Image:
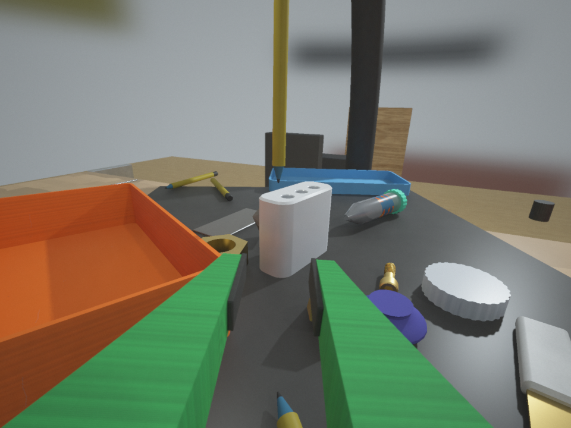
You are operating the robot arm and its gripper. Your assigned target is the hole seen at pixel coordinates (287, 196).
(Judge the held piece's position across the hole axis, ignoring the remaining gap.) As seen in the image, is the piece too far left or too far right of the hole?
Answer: Too far left
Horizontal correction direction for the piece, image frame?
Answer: right
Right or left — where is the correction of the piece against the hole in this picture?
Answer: Right
